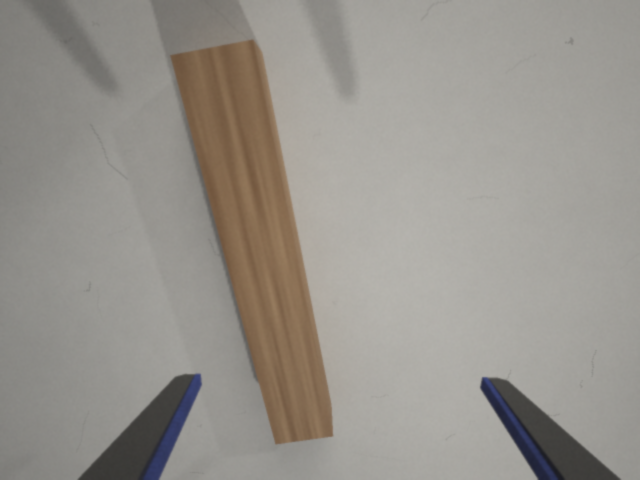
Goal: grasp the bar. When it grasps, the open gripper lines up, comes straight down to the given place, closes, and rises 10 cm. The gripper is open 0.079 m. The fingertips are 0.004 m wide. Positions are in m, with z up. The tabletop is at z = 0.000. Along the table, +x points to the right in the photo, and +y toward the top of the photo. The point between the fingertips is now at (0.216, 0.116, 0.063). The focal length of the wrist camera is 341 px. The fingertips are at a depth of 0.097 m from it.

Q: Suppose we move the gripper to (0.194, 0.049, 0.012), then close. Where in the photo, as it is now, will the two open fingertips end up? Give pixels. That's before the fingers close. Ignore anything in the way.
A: (205, 421) and (367, 422)

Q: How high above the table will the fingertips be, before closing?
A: 0.012 m

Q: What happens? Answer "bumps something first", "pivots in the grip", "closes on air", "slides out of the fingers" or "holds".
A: holds
